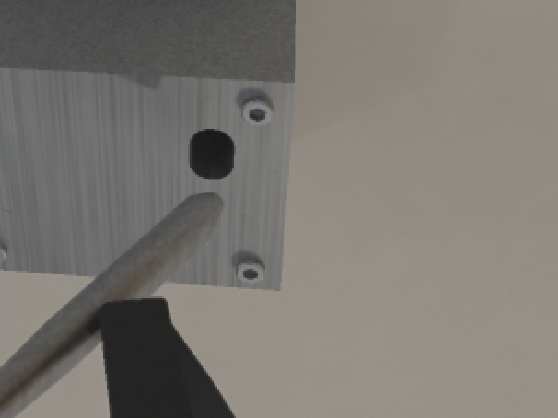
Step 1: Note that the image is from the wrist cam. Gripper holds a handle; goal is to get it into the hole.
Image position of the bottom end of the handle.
(213, 205)
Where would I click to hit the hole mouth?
(211, 154)
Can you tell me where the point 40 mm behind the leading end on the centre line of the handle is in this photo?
(39, 364)
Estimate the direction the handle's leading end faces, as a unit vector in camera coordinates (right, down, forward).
[0.64, -0.46, 0.62]
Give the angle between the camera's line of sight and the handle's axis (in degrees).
53°
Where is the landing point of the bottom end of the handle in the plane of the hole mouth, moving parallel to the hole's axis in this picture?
(218, 150)
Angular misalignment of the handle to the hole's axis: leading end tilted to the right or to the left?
right
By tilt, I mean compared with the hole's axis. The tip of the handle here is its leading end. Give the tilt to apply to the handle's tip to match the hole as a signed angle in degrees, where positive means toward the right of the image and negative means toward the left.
-32°
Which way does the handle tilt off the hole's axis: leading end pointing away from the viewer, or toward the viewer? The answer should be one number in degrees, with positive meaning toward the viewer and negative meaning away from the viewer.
0
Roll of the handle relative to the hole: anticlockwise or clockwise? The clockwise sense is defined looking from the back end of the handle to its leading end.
clockwise
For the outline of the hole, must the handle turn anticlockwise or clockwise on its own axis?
anticlockwise
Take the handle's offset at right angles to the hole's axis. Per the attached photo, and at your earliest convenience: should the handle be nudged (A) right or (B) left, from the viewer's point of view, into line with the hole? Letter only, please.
B
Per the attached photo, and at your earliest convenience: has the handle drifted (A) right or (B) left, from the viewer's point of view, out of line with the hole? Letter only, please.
A
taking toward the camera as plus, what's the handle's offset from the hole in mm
+1.0 mm
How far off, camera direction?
1.0 mm too close to the camera.
